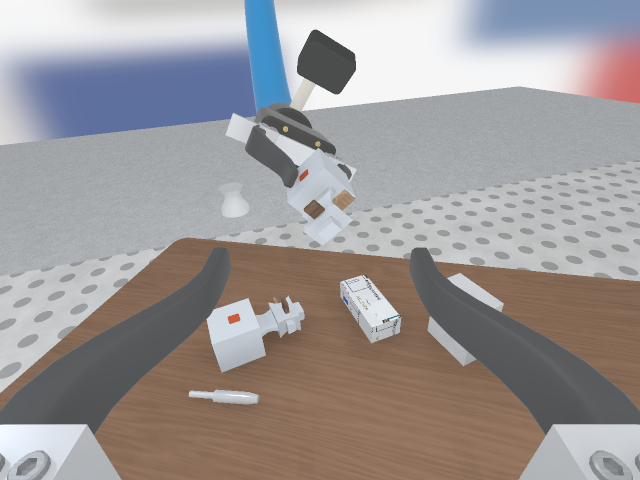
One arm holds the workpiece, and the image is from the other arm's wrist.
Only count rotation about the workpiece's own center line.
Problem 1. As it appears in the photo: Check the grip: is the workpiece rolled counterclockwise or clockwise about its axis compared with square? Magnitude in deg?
18 deg clockwise

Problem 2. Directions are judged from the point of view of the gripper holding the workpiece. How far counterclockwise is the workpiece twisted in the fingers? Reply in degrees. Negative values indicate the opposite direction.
18

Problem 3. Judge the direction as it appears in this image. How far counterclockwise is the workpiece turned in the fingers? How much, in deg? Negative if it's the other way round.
-18

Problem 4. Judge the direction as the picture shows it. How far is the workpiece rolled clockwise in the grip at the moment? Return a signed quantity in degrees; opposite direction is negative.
18
